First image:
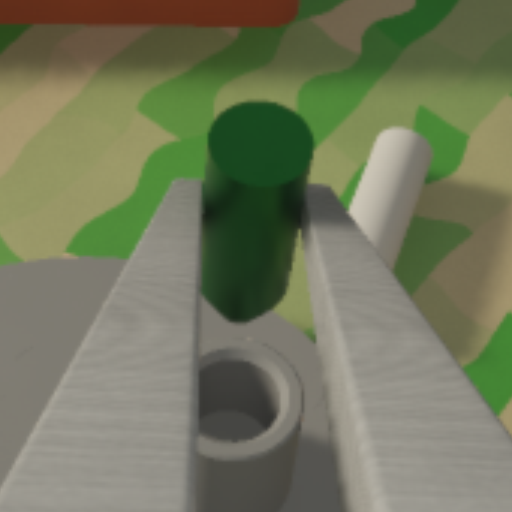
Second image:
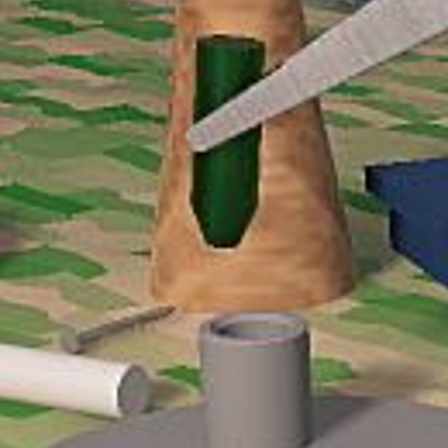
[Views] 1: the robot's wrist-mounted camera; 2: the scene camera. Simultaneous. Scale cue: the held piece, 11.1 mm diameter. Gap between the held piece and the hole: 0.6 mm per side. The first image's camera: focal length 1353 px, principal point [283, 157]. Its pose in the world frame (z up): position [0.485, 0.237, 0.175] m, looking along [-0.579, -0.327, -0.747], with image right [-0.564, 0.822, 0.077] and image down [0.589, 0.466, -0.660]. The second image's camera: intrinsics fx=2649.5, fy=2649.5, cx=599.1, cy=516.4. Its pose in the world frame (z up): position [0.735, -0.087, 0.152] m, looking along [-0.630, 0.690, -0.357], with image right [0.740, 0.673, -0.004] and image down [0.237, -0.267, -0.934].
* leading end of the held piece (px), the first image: [239, 304]
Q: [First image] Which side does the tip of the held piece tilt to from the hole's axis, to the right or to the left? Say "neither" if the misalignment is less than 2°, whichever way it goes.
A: neither
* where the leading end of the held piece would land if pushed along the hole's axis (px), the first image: [233, 365]
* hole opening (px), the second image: [253, 325]
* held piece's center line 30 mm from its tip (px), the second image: [229, 64]
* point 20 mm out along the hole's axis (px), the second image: [247, 208]
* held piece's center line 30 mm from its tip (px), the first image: [258, 162]
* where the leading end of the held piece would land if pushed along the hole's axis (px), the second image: [227, 324]
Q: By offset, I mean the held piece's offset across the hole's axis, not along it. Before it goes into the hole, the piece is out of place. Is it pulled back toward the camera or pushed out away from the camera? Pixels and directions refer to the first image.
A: Pushed out
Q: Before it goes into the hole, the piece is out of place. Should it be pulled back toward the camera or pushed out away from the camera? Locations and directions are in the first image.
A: Pulled back
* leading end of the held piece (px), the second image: [222, 243]
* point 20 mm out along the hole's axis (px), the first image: [242, 305]
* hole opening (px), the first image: [233, 395]
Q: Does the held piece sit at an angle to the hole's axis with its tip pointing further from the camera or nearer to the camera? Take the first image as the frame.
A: further
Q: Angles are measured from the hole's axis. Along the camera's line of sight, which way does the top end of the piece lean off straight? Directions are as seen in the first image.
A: Toward the camera
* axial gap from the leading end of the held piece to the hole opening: 13.9 mm
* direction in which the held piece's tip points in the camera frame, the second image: [-0.09, 0.93, 0.35]
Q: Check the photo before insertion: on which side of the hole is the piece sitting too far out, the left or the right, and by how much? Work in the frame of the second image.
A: The left, 4.3 mm
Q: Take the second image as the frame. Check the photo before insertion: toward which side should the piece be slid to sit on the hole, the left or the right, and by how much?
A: The right, 4.3 mm
